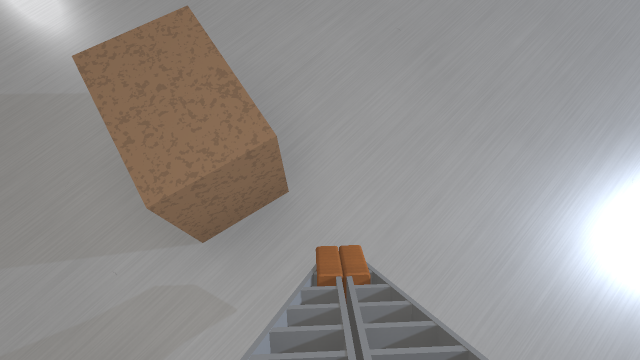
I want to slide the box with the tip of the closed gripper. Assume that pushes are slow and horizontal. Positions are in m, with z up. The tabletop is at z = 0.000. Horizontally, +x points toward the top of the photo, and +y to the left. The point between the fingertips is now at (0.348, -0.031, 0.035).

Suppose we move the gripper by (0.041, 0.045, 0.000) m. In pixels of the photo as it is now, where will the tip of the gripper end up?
(235, 171)

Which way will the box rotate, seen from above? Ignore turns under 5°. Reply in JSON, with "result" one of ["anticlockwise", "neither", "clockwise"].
{"result": "neither"}

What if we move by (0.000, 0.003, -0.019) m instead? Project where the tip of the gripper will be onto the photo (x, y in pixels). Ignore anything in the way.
(328, 271)

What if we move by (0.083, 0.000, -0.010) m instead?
(334, 103)

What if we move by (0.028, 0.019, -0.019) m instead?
(294, 212)
